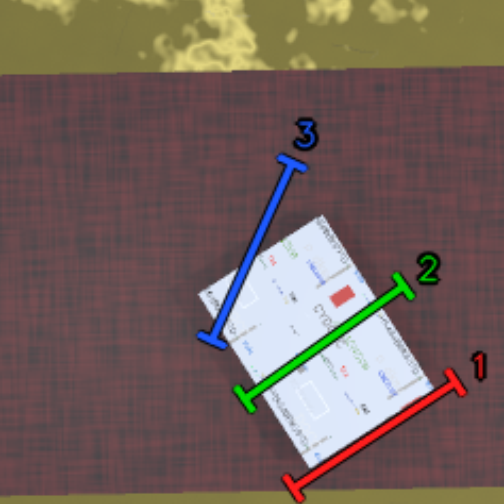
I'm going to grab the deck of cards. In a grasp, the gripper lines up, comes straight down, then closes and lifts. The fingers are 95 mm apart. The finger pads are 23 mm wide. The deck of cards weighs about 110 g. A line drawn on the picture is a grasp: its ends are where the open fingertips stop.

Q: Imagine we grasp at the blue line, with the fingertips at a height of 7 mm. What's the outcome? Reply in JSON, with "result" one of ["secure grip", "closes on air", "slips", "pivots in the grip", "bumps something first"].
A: {"result": "slips"}
